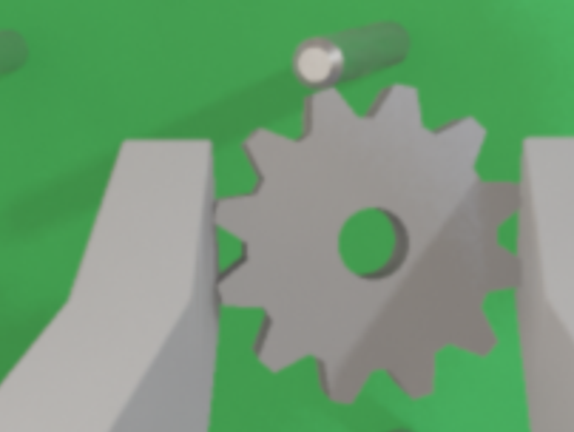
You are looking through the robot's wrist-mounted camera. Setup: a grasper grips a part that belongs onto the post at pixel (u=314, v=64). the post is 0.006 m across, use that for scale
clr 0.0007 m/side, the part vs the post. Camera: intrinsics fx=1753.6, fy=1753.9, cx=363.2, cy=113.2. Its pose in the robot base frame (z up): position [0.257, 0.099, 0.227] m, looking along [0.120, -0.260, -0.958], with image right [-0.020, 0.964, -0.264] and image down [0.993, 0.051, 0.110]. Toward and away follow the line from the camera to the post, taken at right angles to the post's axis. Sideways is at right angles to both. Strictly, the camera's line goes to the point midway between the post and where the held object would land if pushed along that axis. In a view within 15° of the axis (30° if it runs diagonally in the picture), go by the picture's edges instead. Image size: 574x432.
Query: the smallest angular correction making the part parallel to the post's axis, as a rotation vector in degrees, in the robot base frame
[22, 9, 0]

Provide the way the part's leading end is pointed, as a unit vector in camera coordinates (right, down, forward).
[-0.13, 0.03, 0.99]

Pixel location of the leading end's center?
x=360, y=239

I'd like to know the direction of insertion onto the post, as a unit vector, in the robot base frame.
[0.00, 0.00, -1.00]

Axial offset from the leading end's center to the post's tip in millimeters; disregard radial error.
12.1 mm

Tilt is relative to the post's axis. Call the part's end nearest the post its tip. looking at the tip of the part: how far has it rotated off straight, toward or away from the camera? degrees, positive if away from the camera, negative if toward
+24°

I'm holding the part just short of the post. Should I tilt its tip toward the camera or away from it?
Toward the camera.

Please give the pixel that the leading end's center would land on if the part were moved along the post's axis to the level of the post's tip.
x=389, y=220

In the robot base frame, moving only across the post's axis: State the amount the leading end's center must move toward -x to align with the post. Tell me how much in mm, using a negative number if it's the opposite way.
17.3

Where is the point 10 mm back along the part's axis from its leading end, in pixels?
x=373, y=243

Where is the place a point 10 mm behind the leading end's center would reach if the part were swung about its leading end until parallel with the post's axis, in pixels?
x=334, y=257

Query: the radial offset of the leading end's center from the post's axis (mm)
19.5 mm
